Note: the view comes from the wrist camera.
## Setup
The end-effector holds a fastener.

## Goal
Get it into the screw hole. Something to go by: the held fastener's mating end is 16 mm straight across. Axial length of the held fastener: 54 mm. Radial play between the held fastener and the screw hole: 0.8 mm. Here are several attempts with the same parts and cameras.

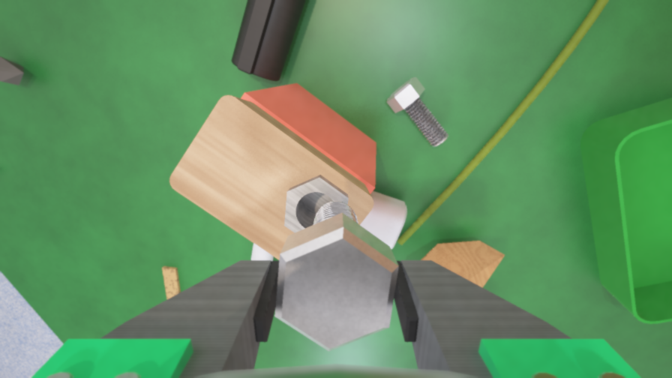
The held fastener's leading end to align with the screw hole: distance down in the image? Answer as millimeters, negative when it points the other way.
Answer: +1.5

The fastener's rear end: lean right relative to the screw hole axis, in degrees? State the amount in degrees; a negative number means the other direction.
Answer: 0

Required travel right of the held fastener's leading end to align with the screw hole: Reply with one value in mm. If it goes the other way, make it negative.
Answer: -8.5

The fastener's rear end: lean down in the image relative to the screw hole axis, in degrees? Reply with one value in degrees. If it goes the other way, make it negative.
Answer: 0

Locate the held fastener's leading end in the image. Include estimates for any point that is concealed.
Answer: x=335, y=220

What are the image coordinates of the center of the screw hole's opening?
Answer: x=316, y=212

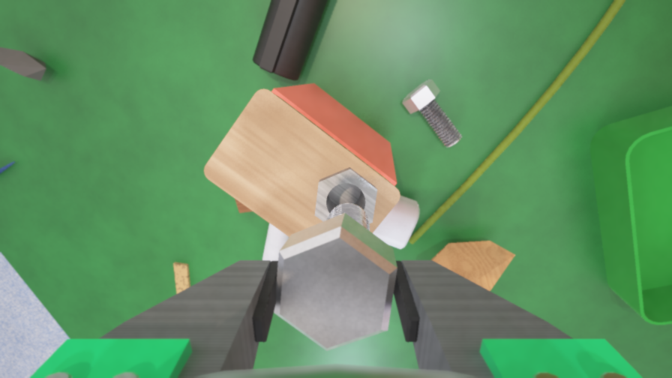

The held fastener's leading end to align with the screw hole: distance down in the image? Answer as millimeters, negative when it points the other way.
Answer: -2.3

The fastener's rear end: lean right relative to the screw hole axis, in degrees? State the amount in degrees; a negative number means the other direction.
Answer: -6

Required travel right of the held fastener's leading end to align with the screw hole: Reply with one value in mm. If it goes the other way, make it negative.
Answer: -0.2

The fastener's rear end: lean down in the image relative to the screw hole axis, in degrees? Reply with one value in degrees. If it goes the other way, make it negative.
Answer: 0

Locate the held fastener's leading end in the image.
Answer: x=348, y=222

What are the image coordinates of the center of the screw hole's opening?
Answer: x=345, y=202

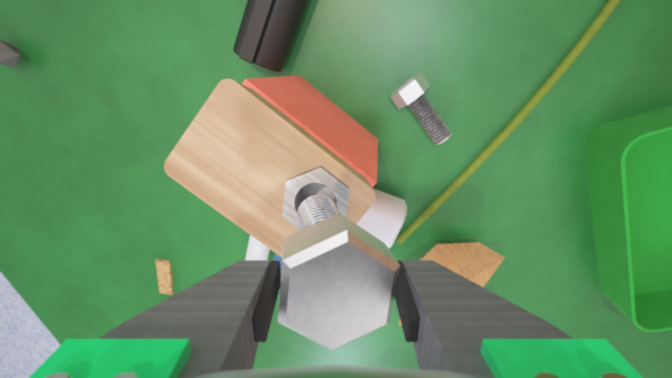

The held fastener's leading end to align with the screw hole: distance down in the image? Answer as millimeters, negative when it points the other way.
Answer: -0.8

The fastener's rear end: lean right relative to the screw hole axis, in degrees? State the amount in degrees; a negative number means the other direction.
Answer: +8

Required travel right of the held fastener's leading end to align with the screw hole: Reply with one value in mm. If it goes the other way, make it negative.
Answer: -1.8

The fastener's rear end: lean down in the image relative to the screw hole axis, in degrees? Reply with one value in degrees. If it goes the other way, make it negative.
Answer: +3

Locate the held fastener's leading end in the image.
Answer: x=317, y=214

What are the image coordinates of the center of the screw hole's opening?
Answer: x=315, y=203

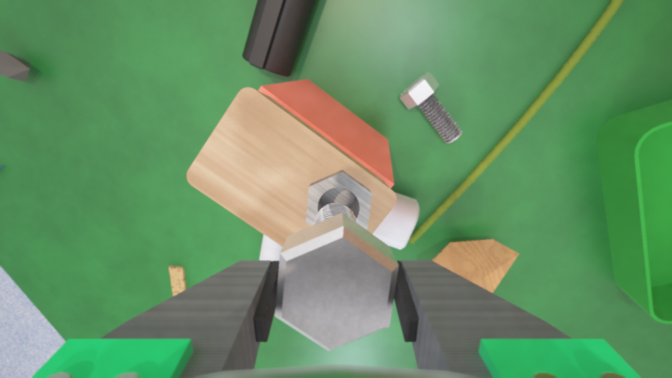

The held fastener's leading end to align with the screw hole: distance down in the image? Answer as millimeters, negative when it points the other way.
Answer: -2.0

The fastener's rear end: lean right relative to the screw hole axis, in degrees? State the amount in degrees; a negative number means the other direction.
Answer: 0

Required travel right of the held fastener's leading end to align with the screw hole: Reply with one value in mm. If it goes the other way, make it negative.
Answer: +1.3

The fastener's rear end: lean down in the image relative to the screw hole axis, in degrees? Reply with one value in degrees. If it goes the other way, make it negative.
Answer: -1

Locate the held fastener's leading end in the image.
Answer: x=335, y=222

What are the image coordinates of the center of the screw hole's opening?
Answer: x=338, y=208
